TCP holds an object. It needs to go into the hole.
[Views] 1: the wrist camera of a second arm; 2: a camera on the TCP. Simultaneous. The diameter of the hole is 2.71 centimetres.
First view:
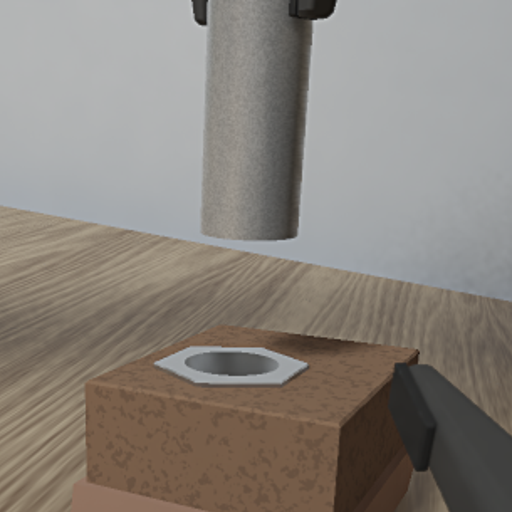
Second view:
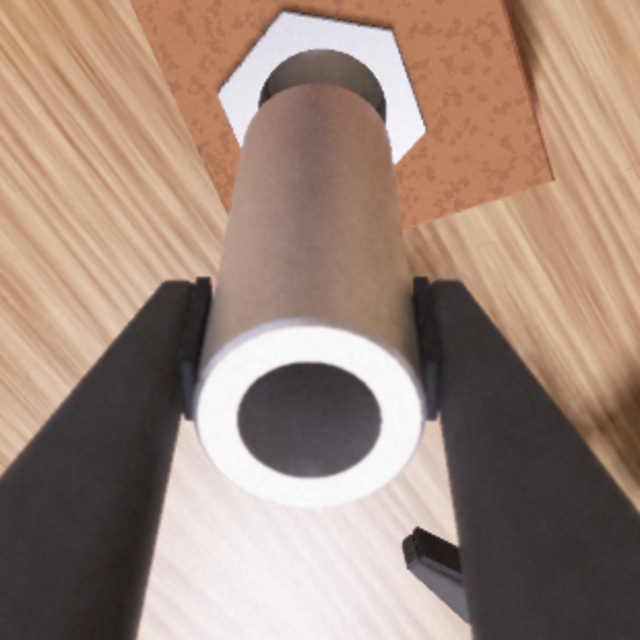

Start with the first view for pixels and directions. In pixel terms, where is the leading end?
(248, 233)

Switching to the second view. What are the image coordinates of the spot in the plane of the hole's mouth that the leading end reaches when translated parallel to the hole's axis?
(324, 93)

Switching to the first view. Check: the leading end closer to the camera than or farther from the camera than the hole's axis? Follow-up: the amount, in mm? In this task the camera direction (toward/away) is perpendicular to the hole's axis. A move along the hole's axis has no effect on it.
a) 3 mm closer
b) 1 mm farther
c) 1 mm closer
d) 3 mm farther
d

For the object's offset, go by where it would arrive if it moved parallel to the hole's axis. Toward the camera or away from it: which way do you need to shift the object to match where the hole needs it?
Toward

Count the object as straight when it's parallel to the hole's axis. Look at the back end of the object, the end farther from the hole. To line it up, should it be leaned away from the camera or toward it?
Away

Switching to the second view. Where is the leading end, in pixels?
(316, 156)

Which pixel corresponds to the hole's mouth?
(322, 113)

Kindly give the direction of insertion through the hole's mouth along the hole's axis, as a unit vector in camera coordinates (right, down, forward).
[0.03, -0.50, 0.86]

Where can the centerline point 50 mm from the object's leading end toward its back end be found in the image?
(312, 296)

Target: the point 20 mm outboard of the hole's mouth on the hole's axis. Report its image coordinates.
(318, 147)

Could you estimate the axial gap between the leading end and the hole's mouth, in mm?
36 mm

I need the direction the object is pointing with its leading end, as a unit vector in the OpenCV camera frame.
[0.00, -0.52, 0.85]

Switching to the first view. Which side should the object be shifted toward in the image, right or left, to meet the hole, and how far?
Left, 3 mm

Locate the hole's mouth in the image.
(231, 362)

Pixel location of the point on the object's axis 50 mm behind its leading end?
(259, 33)

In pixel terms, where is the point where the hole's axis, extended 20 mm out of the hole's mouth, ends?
(234, 293)

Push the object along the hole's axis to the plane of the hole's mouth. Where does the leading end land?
(243, 360)
